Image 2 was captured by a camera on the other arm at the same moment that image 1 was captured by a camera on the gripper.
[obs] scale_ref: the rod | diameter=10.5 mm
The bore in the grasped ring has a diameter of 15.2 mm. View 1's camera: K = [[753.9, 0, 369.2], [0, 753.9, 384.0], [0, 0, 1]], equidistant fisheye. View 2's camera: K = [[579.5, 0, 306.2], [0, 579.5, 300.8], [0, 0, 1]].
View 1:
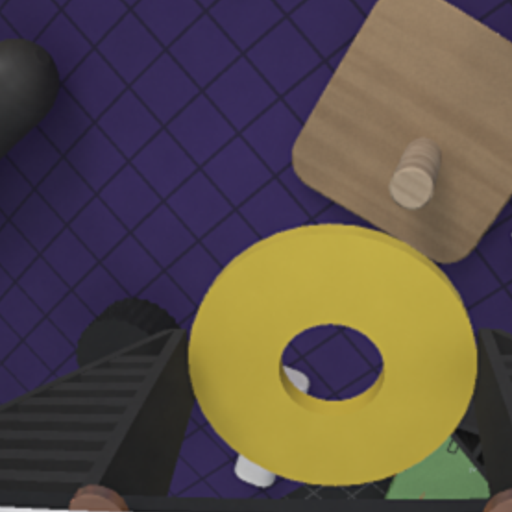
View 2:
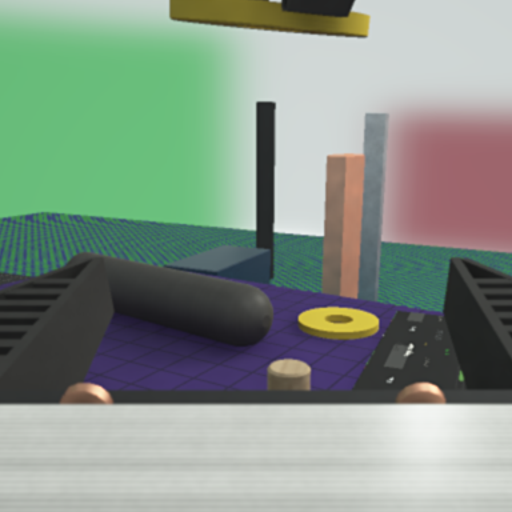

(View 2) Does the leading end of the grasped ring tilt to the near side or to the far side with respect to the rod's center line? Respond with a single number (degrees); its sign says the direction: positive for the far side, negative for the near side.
8
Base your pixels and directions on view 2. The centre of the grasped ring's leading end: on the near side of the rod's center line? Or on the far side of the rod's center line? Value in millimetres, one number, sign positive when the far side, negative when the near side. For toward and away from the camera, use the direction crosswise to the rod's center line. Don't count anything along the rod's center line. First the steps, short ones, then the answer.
View 2: leading end at (270, 29), rod at (289, 366)
View 1: leading end at (332, 357), rod at (411, 189)
Let g be the gap along the axis, d the offset away from view 2's camera, and s the offset to the right in view 2
s ≈ -5.3 mm
In view 2 it looks 70.9 mm out along the axis: 0.93 g + 0.38 d + 0.01 s = 70.9
In view 1 it looks -2.5 mm across the axis (right is positive): -1.0 d + 0.05 s = -2.5
Solving: g = 75.4 mm, d = 2.2 mm
=> 2.2
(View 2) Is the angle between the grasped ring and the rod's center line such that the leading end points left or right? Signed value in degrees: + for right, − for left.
-3
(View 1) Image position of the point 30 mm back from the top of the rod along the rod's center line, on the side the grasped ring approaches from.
(396, 230)
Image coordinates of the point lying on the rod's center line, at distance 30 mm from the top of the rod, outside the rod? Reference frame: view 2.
(291, 245)
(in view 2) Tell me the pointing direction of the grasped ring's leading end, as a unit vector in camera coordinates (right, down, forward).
[-0.08, 0.91, 0.40]
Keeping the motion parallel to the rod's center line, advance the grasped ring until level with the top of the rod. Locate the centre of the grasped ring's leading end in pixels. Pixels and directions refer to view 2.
(267, 362)
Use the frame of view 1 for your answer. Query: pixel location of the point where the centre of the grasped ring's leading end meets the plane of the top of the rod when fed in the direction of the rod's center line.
(394, 205)
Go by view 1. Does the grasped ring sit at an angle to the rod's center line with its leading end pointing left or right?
Left
